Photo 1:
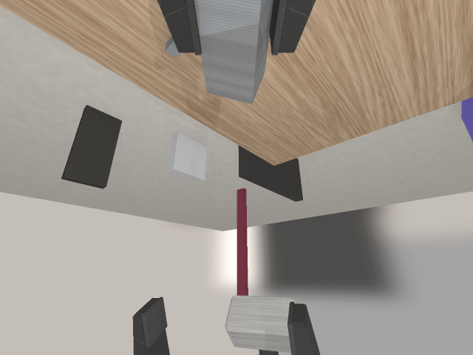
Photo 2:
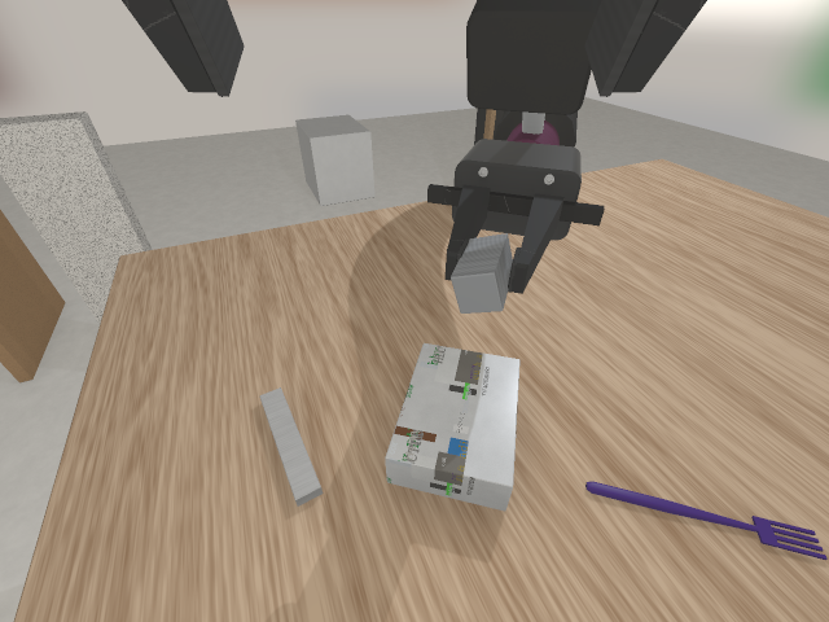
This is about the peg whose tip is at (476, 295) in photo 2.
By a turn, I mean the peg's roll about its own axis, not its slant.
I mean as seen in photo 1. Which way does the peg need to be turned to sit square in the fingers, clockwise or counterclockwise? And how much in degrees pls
18° counterclockwise
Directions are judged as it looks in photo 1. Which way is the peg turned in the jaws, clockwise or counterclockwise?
clockwise
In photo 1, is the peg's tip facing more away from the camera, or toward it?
away
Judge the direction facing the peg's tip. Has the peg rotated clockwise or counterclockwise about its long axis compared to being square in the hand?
counterclockwise
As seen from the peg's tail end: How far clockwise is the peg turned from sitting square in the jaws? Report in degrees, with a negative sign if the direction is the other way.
18
